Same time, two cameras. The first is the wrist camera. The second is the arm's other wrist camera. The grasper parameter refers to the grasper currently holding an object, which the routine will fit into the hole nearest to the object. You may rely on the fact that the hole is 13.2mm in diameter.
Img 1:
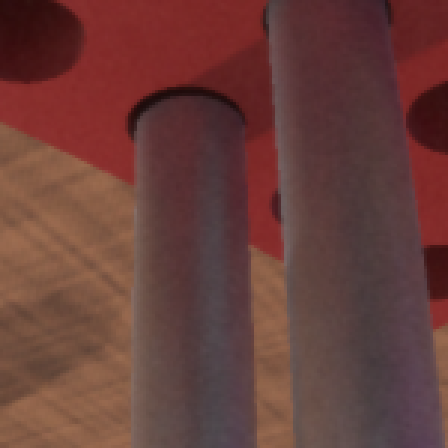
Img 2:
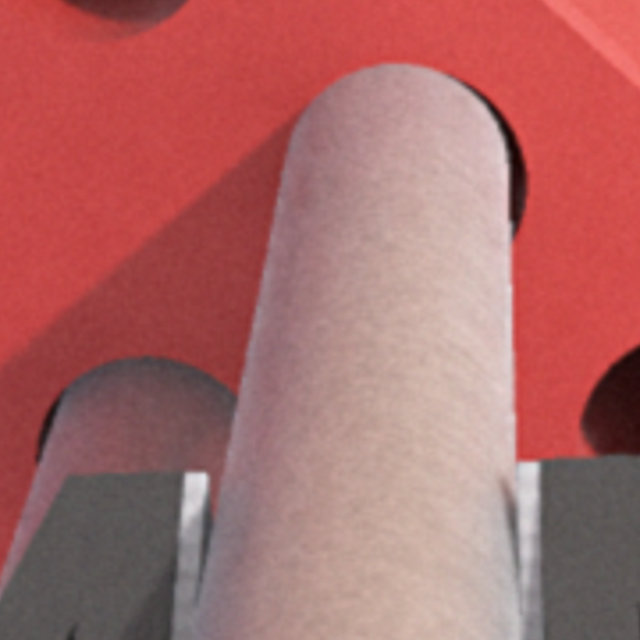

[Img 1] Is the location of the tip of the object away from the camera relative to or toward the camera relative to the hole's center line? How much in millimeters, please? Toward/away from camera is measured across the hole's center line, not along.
0.8 mm away
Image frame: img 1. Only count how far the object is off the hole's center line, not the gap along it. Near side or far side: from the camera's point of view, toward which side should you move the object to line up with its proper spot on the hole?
Near side
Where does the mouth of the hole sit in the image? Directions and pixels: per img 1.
(186, 125)
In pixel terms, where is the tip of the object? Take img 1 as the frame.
(190, 131)
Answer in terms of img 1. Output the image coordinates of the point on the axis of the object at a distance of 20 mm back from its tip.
(192, 276)
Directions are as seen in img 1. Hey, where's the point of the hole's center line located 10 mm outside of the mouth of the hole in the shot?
(186, 194)
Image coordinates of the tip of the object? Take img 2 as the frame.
(396, 174)
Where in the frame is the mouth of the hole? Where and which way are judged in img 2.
(405, 188)
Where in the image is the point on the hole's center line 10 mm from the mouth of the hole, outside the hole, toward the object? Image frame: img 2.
(400, 250)
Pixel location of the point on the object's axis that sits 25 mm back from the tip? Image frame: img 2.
(382, 344)
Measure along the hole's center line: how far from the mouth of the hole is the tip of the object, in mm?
0.1 mm
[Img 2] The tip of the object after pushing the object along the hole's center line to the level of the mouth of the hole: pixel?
(396, 173)
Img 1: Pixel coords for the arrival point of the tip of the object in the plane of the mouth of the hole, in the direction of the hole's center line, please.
(190, 130)
